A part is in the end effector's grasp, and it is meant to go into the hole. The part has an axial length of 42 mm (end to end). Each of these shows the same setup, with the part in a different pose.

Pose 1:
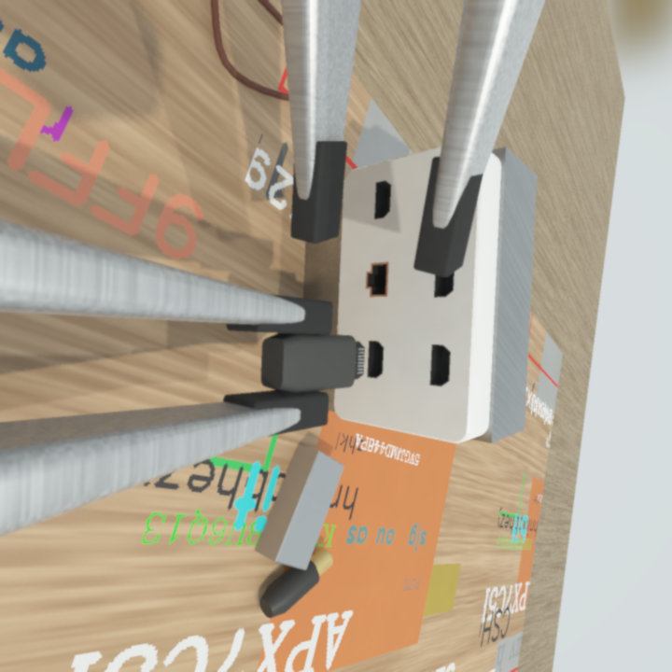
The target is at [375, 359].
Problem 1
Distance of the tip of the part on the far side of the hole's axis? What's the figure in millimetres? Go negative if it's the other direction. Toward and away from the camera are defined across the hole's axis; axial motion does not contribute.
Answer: 0.0
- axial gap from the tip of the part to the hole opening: 11.7 mm

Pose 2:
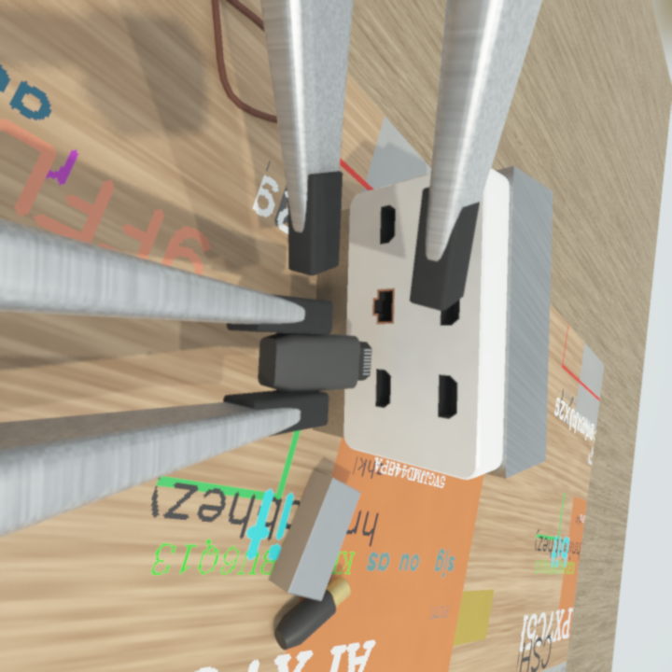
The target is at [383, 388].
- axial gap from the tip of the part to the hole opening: 9.9 mm

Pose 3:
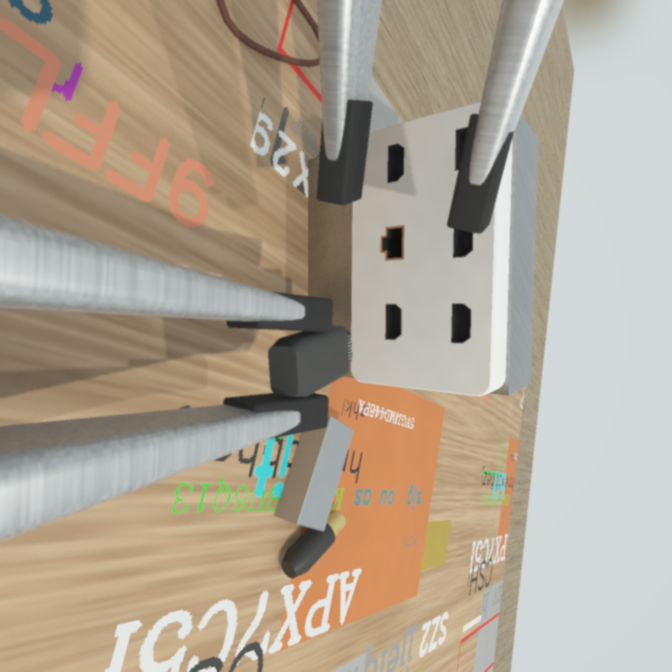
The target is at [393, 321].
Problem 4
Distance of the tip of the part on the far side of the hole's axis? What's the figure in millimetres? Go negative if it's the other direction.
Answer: 10.9
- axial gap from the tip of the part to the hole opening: 20.8 mm

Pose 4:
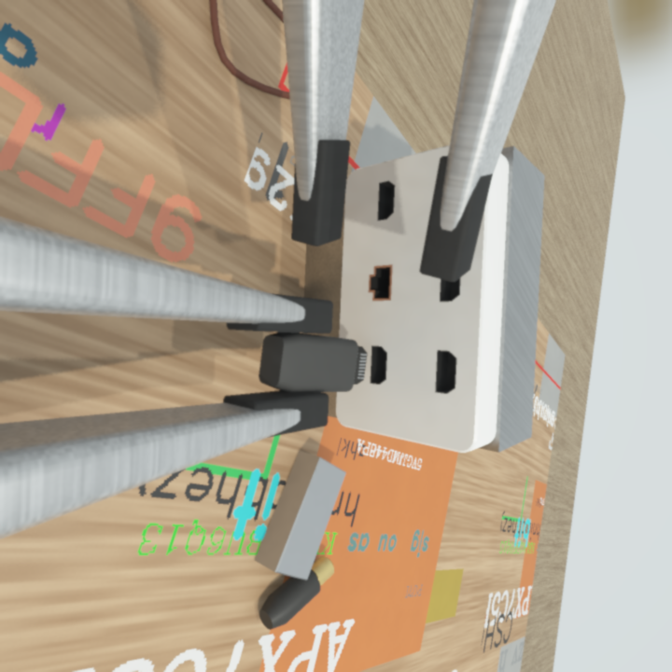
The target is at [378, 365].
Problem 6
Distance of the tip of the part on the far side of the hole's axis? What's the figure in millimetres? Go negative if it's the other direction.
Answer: 3.2
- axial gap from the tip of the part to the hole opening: 8.3 mm

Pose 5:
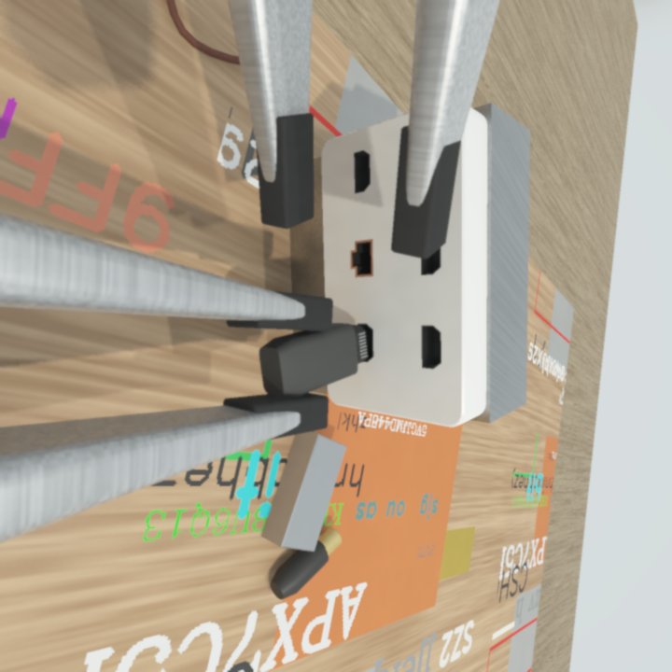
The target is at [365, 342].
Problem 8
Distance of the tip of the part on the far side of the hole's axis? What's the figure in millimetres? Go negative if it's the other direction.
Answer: 0.0
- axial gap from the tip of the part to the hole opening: 3.5 mm

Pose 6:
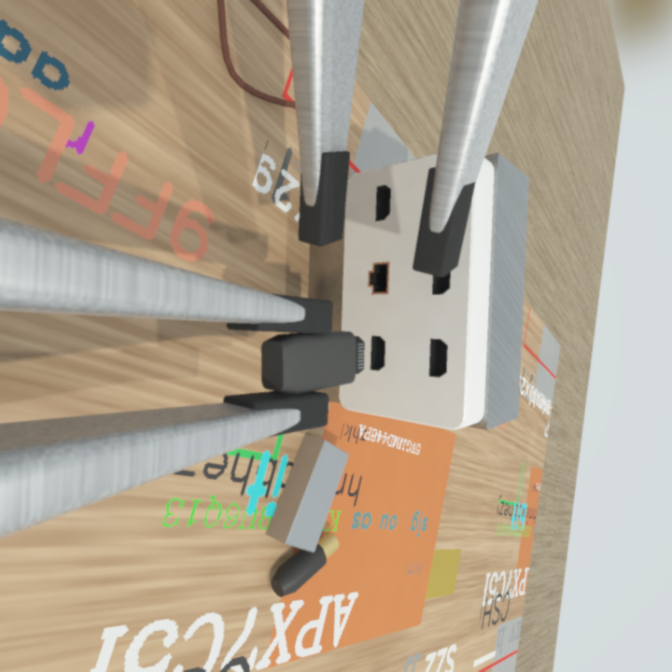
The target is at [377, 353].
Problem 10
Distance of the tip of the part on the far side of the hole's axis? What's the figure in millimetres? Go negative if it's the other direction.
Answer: -6.4
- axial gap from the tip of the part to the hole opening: 22.0 mm

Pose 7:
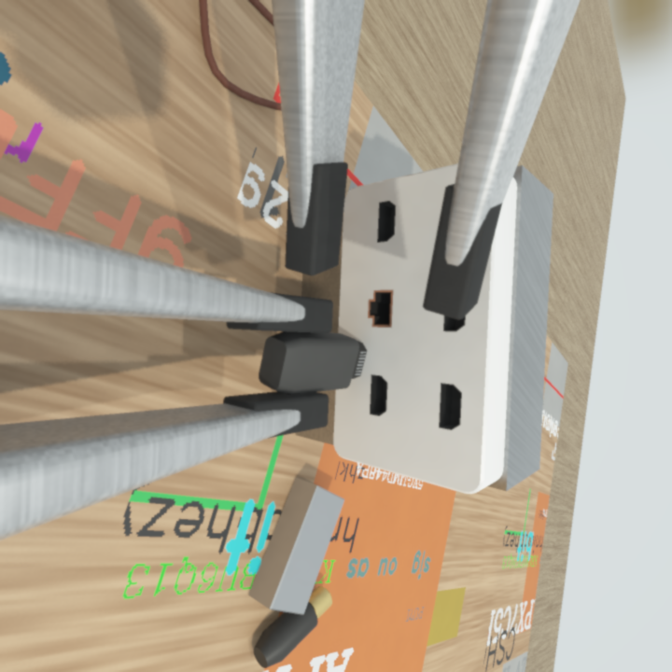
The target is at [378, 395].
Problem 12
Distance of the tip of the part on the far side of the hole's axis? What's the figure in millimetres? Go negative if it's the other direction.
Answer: 7.8
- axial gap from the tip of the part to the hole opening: 0.7 mm

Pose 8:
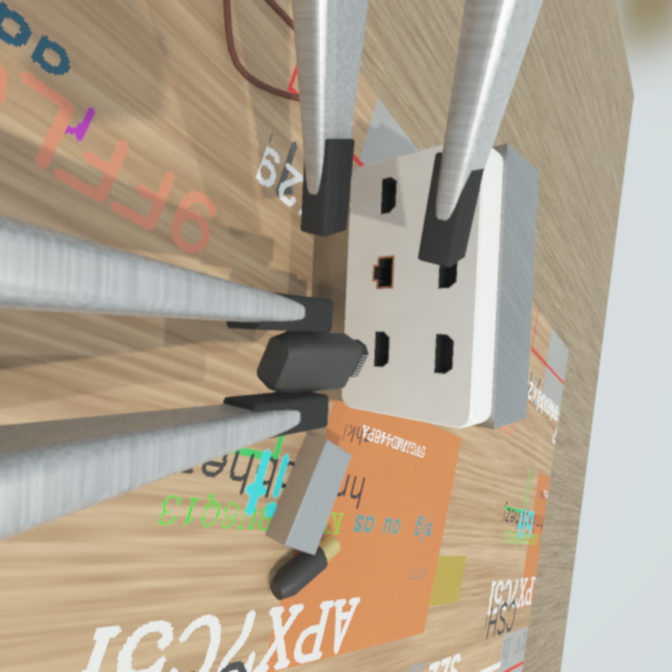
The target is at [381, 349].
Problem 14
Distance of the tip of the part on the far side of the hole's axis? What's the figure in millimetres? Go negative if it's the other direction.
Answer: -2.1
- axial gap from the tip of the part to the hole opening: 18.8 mm
